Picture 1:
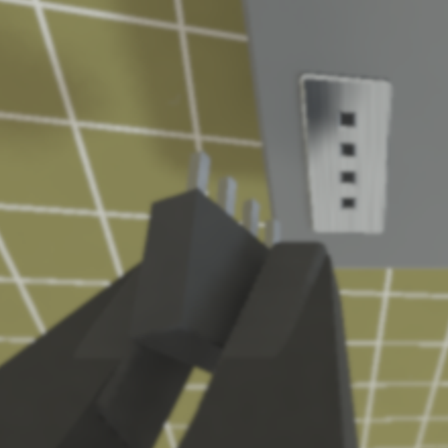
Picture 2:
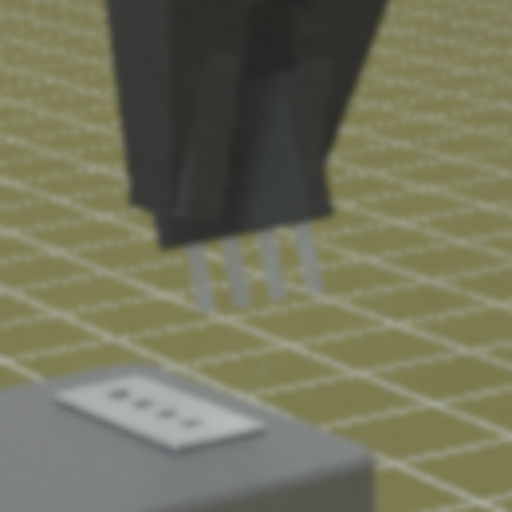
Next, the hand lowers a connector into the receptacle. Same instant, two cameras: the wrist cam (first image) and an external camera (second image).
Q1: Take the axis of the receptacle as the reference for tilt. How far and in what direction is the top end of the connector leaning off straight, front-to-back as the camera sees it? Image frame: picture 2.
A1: 12.6° away from the camera
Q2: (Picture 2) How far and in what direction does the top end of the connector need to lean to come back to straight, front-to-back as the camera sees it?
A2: 12.6° toward the camera
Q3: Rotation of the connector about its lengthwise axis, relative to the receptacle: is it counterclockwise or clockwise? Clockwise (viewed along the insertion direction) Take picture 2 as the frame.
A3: counterclockwise
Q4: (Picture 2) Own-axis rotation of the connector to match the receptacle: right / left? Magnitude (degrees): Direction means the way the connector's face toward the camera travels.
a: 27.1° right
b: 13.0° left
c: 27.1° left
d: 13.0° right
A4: c
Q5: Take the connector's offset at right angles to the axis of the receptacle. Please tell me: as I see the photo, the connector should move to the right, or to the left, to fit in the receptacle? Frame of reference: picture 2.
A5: To the left
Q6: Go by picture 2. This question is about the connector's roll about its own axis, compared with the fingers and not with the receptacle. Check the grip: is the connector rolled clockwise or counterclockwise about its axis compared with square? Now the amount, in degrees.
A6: counterclockwise, 14.6°
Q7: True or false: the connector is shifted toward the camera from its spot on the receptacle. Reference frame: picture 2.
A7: False
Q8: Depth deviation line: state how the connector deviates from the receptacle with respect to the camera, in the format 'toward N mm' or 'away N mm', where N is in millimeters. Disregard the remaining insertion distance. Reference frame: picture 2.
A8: away 6.9 mm
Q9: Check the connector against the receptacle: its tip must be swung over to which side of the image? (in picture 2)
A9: Left
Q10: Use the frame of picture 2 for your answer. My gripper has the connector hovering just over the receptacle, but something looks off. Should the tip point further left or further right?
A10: Further left.
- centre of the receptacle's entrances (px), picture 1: (348, 165)
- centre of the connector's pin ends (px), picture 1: (239, 192)
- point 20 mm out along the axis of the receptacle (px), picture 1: (349, 244)
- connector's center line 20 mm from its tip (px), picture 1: (230, 319)
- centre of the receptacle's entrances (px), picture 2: (156, 408)
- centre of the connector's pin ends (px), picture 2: (261, 302)
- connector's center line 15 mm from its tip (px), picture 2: (235, 180)
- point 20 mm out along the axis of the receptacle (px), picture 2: (148, 244)
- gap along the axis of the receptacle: 10.6 mm
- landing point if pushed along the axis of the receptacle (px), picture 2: (264, 387)
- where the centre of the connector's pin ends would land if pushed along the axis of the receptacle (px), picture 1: (248, 152)
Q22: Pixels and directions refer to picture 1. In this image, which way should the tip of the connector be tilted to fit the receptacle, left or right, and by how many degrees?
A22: Right, 3.4 degrees
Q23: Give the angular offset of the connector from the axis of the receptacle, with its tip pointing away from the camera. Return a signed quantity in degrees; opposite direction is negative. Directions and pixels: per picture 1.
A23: -15.3
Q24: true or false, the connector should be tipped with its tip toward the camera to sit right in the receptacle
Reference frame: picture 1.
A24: false
